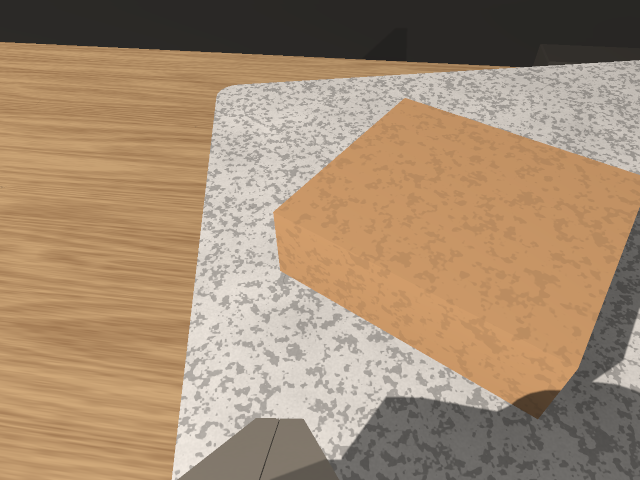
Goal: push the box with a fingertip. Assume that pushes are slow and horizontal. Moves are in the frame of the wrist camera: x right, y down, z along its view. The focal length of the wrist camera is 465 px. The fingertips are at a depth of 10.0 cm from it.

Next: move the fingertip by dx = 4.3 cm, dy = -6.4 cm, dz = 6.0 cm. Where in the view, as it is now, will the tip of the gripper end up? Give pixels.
[418, 183]

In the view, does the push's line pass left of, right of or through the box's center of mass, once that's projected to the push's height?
Left of it

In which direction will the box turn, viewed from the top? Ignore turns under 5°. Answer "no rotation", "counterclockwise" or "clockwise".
clockwise
